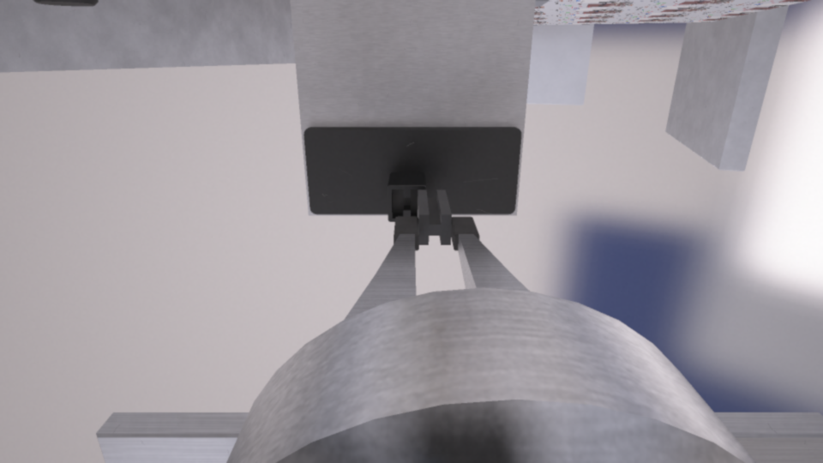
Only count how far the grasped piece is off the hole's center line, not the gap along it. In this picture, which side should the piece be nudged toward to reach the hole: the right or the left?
It should be nudged toward the left.

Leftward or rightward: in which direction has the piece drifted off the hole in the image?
Rightward
